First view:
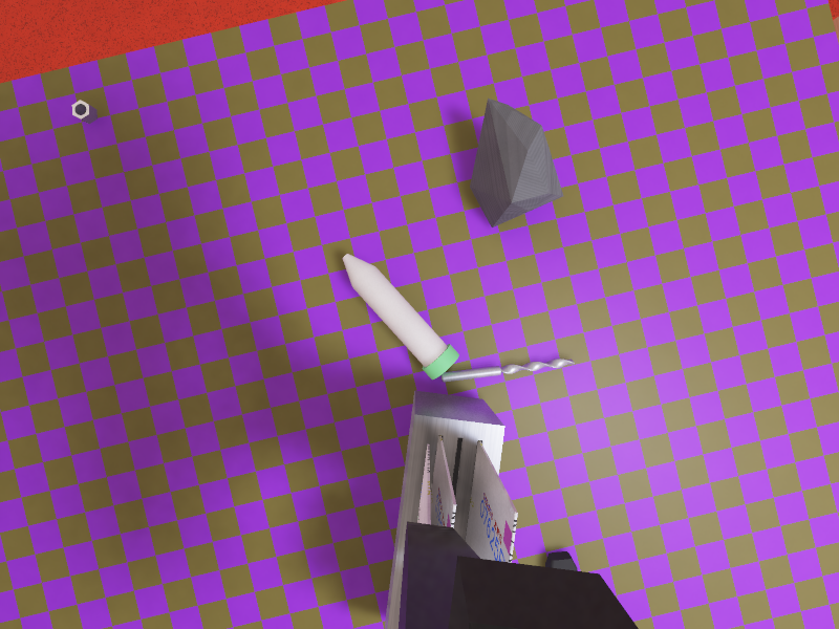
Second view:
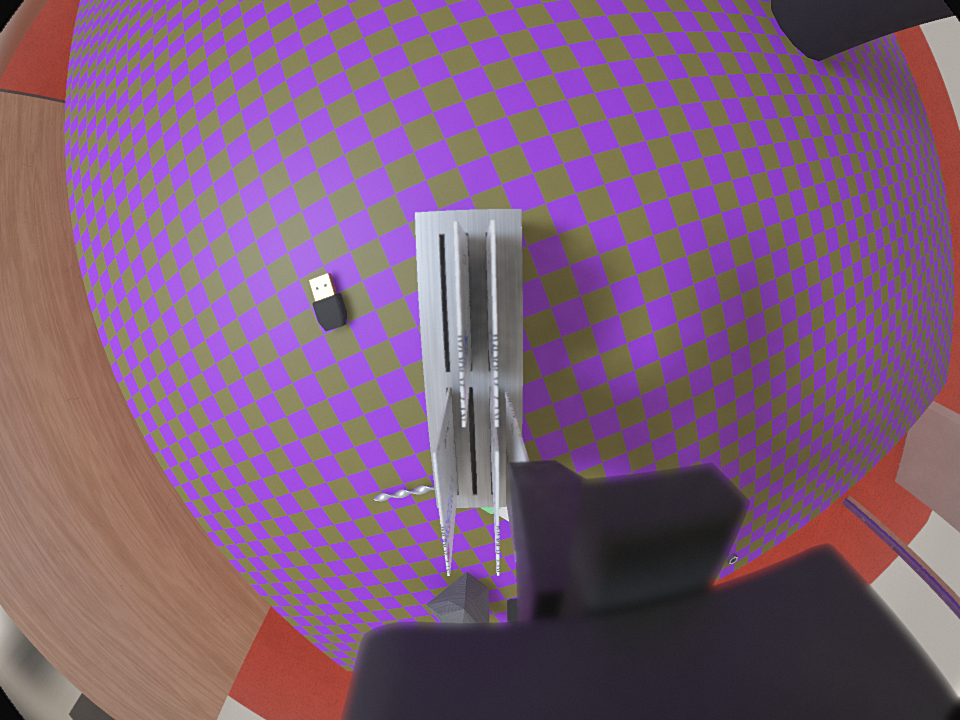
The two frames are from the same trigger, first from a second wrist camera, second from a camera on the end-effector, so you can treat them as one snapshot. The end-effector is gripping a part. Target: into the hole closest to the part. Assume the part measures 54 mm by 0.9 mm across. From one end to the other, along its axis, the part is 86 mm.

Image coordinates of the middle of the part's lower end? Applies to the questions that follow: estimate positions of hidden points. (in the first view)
(420, 506)
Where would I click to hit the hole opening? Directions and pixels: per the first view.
(452, 499)
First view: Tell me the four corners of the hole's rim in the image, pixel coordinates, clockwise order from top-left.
(458, 438), (462, 439), (447, 560), (442, 559)
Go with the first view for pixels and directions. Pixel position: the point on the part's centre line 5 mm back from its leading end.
(420, 514)
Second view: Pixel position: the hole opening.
(472, 445)
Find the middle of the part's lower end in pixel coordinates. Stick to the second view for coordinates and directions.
(506, 451)
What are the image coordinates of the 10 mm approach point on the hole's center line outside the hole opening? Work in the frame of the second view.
(472, 457)
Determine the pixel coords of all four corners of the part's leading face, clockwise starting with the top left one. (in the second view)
(505, 395), (507, 394), (507, 498), (505, 498)
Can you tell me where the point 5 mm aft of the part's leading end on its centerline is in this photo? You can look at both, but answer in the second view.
(508, 457)
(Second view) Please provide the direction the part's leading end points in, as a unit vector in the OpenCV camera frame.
[-0.05, -0.27, 0.96]
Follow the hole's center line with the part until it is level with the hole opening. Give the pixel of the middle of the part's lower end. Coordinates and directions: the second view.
(505, 442)
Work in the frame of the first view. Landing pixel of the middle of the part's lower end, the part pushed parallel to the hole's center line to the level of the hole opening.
(420, 497)
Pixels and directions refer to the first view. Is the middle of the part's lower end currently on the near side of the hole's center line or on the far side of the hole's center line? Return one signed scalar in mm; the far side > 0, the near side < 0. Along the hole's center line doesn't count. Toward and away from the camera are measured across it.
-2.7
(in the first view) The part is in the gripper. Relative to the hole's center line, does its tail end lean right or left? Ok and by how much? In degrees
2.2° left
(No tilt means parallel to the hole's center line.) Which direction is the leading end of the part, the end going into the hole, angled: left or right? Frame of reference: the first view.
right
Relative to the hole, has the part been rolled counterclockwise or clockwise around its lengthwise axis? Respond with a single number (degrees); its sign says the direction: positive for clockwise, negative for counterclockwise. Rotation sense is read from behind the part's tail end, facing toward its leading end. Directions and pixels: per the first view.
0.0
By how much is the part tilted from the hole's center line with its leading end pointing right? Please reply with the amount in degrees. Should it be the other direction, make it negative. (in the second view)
-2.2
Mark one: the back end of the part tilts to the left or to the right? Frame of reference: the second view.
right
